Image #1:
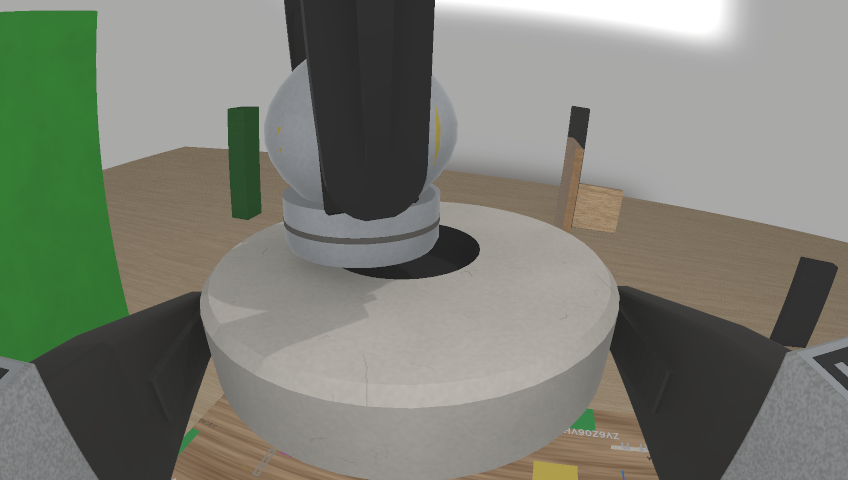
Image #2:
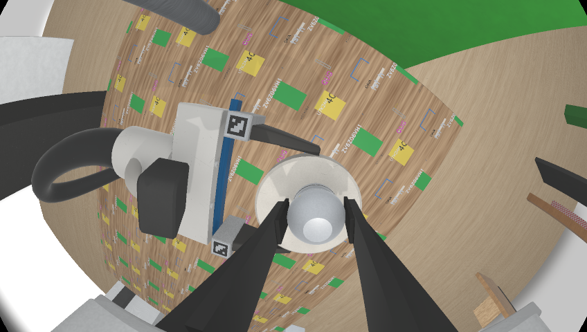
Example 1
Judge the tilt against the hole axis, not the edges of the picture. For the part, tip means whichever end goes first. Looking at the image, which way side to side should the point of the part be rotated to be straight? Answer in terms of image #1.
Right

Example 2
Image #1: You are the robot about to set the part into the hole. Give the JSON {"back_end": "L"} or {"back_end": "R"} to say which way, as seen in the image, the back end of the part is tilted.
{"back_end": "R"}

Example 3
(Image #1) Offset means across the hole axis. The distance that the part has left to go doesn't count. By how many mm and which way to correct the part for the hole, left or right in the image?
8.2 mm right

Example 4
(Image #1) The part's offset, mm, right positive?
-8.2 mm

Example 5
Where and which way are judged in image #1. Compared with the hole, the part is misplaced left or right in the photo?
Left

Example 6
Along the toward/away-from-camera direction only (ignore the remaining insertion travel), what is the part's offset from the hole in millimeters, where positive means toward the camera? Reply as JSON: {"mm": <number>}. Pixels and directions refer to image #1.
{"mm": 2.1}
